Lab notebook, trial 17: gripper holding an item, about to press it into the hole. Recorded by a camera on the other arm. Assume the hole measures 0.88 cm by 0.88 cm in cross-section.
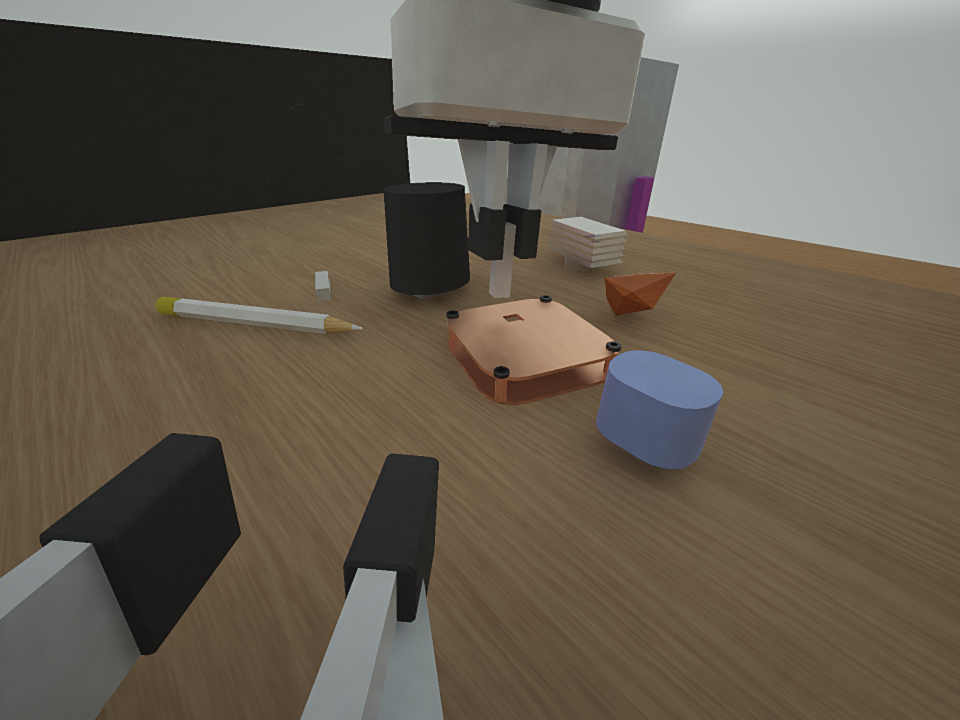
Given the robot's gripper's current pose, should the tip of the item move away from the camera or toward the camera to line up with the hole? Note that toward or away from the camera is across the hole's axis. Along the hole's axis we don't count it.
Toward

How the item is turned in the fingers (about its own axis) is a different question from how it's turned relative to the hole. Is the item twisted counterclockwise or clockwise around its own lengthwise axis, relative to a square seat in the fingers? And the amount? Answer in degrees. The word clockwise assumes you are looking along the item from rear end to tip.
Hard to tell from this view: somewhere between 23° clockwise and 7° counterclockwise. A closer look or another angle would help.

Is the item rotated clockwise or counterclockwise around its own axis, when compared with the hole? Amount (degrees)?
Can't tell exactly from this view: probably between 27° clockwise and 2° counterclockwise. I'd look again from closer, or from another side.

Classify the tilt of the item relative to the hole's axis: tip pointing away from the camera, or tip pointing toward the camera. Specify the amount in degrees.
5° toward
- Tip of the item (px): [499, 295]
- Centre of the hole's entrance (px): [513, 318]
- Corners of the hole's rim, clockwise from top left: [502, 316], [516, 313], [524, 320], [509, 322]
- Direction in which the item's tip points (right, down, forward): [-0.05, 0.89, 0.45]
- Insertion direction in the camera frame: [-0.01, 0.85, 0.53]

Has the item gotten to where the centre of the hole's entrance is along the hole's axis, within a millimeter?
No
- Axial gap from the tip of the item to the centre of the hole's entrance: 10.9 mm
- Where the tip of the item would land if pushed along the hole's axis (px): [498, 314]
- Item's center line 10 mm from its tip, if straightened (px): [499, 276]
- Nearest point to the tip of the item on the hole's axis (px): [514, 298]
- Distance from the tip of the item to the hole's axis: 9.0 mm
